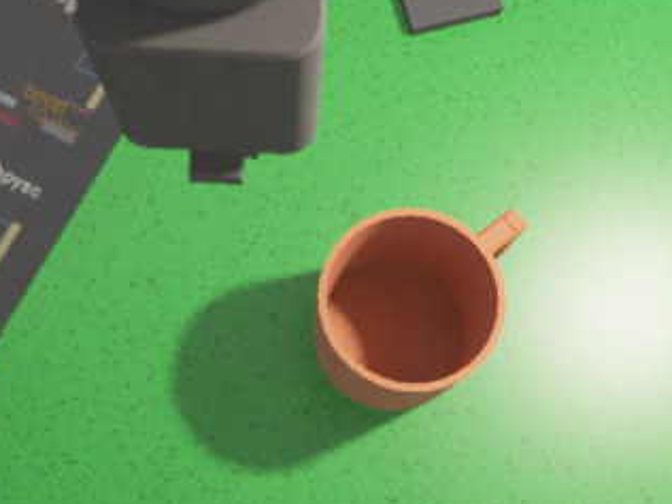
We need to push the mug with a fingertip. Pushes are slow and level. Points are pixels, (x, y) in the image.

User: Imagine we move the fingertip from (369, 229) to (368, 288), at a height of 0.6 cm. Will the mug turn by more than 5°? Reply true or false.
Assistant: true
